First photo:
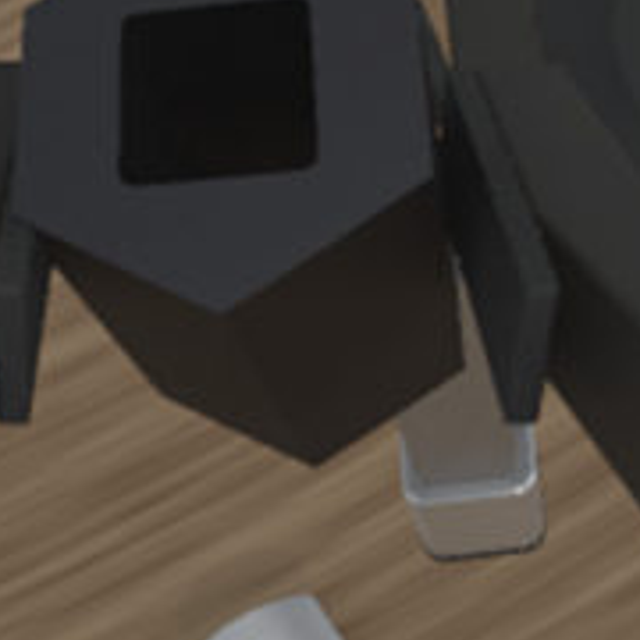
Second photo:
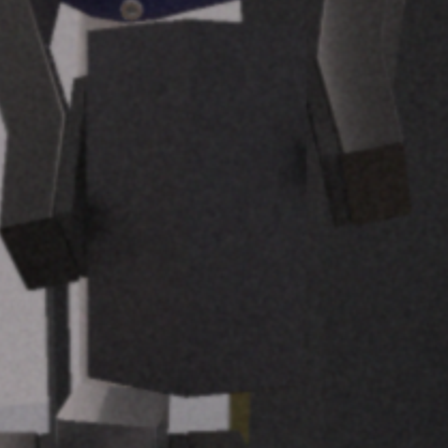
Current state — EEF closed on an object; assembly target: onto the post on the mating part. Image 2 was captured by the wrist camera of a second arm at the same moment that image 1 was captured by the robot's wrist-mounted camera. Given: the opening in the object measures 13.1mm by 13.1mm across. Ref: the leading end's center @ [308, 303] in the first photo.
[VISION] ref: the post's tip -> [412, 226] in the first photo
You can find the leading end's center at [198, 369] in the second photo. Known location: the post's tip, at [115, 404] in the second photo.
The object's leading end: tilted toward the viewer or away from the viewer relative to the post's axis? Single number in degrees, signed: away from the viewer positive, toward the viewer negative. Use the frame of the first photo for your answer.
7
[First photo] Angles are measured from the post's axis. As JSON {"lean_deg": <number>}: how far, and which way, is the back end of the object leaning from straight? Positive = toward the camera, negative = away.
{"lean_deg": 7}
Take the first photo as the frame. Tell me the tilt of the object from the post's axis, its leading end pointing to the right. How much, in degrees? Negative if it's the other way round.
0
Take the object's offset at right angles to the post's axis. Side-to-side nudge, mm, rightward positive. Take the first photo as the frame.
11.3 mm
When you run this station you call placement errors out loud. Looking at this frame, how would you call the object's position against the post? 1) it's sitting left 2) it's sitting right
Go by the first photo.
1
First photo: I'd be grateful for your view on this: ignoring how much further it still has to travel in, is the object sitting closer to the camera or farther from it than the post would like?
closer
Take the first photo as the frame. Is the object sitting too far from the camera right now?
No
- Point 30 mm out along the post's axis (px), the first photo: [365, 46]
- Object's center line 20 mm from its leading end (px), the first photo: [273, 223]
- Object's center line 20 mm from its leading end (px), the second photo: [200, 219]
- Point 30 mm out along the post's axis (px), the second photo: [120, 169]
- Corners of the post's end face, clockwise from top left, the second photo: [78, 383], [171, 390], [157, 427], [55, 418]
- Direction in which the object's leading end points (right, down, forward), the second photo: [0.00, 1.00, 0.07]
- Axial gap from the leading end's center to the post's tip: 2.6 mm
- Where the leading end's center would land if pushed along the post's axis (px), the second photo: [197, 387]
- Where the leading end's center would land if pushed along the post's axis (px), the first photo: [313, 315]
